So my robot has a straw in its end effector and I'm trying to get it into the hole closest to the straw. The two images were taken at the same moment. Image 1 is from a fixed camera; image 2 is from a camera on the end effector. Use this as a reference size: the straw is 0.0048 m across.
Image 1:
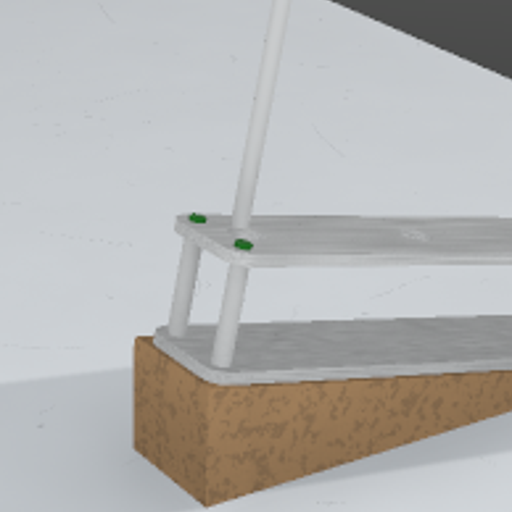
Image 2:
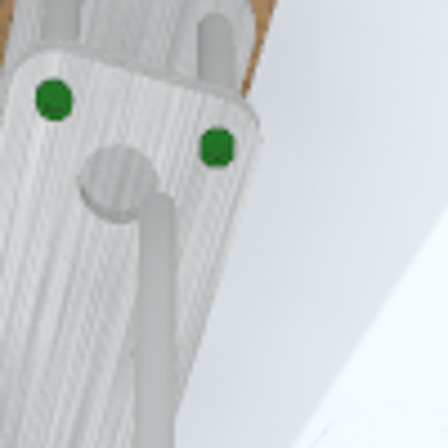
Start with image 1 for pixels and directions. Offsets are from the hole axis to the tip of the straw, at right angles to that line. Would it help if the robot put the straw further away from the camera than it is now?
No

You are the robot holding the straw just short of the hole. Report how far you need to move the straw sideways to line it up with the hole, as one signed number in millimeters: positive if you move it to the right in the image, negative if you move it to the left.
+2 mm

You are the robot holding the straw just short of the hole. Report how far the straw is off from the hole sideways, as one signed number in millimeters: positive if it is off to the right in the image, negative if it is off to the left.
-2 mm

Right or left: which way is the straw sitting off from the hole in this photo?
left
